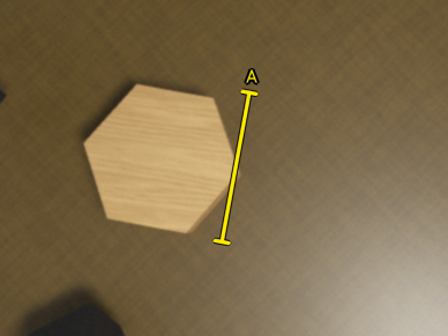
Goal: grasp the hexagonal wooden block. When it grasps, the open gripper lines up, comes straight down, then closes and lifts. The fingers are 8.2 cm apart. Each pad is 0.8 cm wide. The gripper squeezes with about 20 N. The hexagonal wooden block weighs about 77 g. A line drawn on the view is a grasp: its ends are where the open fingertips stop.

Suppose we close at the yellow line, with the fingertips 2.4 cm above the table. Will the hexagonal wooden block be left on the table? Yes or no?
Yes
